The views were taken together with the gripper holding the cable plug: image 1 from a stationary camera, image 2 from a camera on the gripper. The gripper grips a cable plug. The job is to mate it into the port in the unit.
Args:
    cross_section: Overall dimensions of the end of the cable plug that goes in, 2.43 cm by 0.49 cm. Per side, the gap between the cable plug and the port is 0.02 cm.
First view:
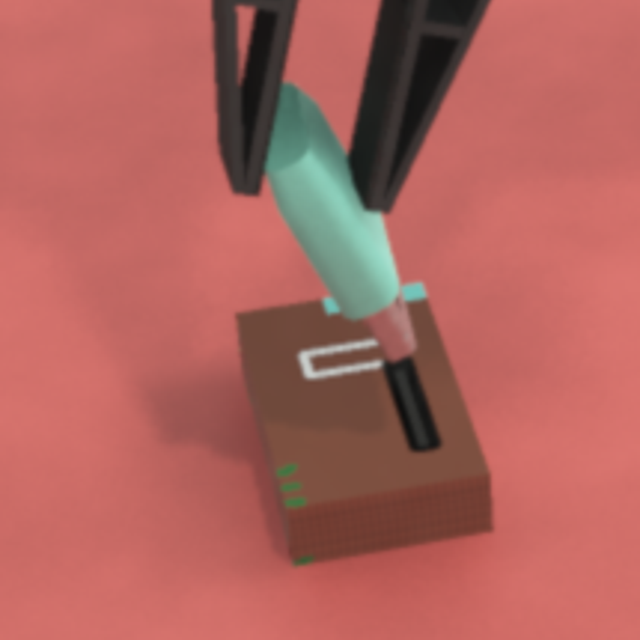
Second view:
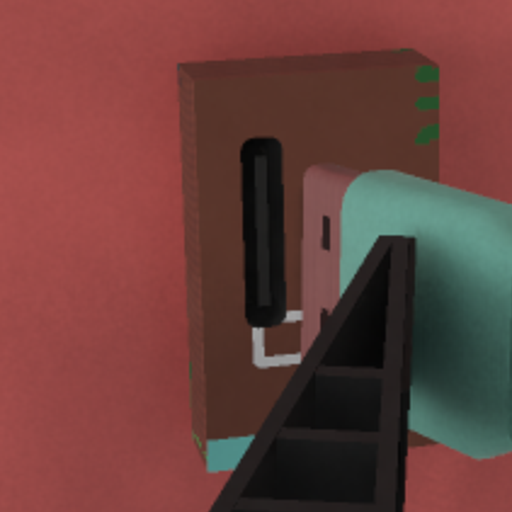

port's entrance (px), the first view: (411, 403)
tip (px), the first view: (390, 308)
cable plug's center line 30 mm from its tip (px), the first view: (303, 164)
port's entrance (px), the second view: (263, 233)
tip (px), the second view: (318, 267)
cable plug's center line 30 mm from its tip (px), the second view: (487, 330)
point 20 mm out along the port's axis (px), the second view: (300, 281)
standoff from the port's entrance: 19.4 mm
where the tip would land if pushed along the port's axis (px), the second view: (281, 222)
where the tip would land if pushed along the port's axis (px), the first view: (398, 410)
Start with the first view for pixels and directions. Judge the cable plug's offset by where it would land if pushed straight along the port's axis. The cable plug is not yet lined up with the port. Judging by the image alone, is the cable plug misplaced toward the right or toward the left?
Toward the left
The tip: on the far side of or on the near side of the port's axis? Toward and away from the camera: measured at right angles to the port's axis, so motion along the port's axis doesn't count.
near side
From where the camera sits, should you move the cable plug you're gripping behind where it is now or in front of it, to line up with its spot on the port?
Behind
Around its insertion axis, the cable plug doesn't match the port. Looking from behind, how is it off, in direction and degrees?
Clockwise by 3°
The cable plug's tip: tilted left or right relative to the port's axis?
right
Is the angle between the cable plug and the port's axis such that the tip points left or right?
right
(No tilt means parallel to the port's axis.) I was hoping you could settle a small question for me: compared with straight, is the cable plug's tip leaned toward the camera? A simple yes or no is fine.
No
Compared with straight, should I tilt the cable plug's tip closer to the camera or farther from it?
Closer to the camera.
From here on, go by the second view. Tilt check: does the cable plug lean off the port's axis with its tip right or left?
left
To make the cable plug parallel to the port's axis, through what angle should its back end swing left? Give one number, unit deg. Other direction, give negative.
+22
